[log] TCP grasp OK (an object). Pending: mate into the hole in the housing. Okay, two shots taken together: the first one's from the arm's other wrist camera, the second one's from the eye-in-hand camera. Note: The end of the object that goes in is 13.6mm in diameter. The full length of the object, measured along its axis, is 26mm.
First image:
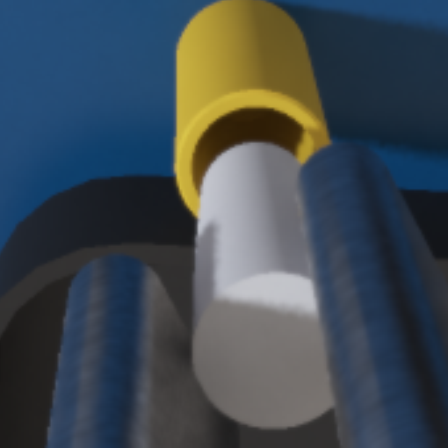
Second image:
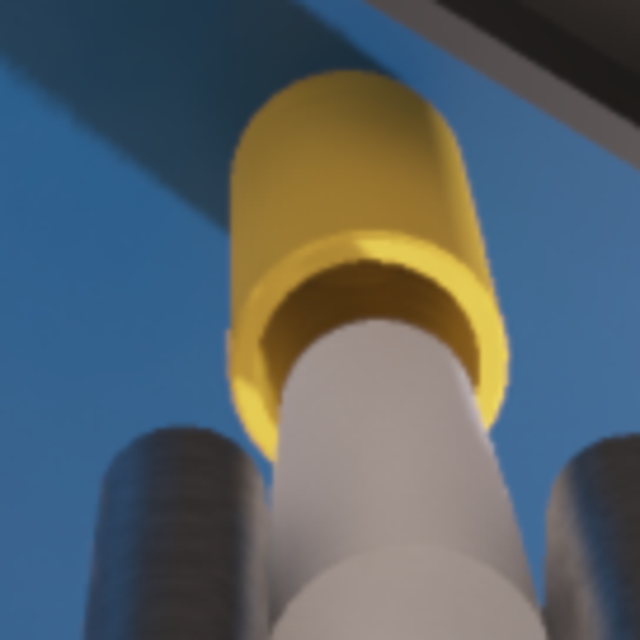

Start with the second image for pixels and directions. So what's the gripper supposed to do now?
It's lined up and straight, so guide it straight in.

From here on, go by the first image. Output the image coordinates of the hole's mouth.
(254, 167)

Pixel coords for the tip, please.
(256, 194)

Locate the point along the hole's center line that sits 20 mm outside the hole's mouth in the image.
(267, 273)

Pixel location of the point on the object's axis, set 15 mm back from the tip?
(266, 277)

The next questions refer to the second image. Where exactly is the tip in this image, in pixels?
(377, 413)

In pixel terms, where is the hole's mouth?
(368, 367)

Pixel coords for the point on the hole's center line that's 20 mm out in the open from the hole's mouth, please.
(389, 550)

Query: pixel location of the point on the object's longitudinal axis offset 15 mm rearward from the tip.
(393, 556)

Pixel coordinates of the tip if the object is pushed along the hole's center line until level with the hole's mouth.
(372, 367)

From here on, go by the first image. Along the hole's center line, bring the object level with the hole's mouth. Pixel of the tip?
(253, 168)
